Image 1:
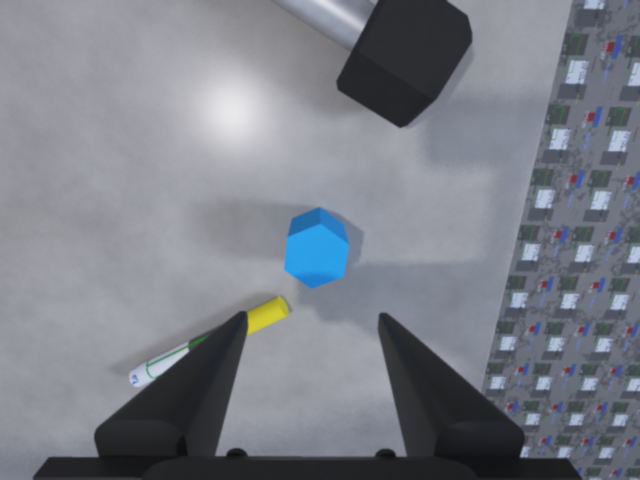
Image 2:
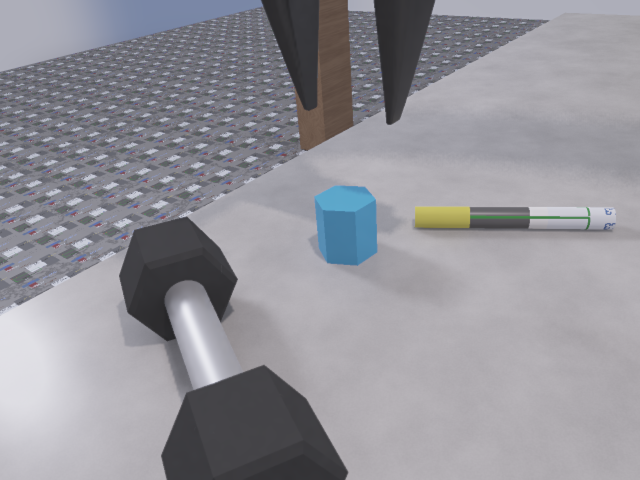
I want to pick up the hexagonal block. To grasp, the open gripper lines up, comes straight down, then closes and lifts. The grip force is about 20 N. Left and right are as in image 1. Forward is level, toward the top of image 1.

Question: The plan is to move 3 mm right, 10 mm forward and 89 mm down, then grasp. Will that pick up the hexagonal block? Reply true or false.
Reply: true
